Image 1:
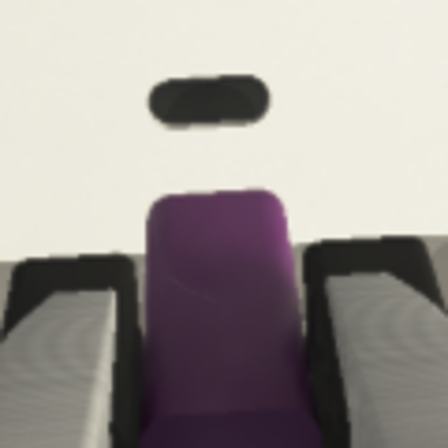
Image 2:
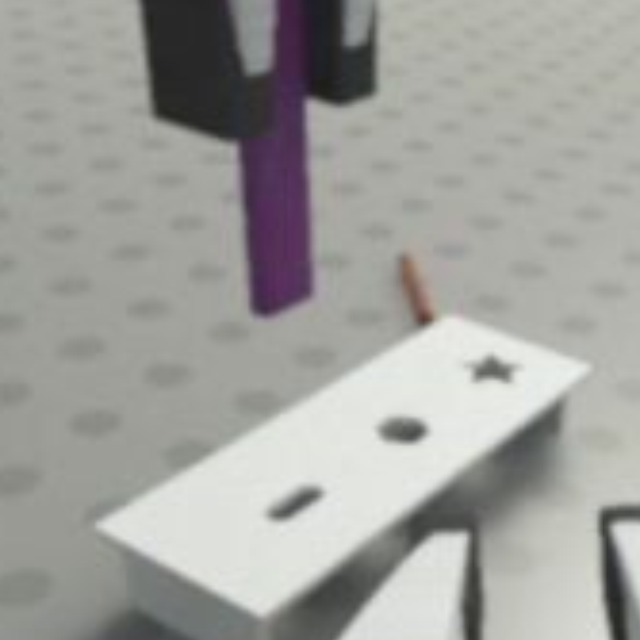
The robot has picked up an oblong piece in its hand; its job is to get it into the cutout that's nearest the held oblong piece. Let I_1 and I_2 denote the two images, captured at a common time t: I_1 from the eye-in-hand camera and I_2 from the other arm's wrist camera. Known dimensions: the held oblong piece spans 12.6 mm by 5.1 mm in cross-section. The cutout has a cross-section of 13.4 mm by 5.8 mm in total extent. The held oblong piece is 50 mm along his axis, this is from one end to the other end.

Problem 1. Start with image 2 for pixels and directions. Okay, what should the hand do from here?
It's lined up and straight, so push it straight in.
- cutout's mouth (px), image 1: (208, 102)
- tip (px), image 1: (216, 218)
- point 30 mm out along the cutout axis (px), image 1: (214, 188)
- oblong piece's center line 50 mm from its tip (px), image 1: (230, 443)
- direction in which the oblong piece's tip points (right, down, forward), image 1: [-0.01, -0.32, 0.95]
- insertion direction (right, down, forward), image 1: [-0.01, -0.33, 0.94]
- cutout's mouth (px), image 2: (295, 502)
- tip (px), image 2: (282, 302)
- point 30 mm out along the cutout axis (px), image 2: (287, 356)
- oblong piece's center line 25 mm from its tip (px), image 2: (273, 148)
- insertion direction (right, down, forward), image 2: [-0.07, 0.81, 0.58]
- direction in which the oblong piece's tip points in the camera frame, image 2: [-0.07, 0.81, 0.58]
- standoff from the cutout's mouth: 39.7 mm
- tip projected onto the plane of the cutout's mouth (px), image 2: (293, 502)
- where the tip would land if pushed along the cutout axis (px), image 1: (208, 99)
